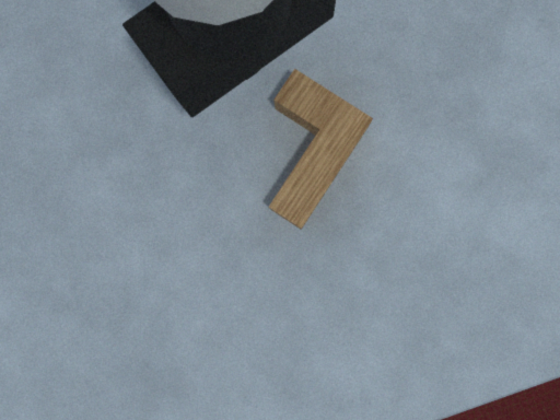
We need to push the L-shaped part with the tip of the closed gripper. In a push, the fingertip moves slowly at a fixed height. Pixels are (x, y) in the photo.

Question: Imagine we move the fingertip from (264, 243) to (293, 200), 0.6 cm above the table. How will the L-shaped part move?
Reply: It slides along with almost no turn.
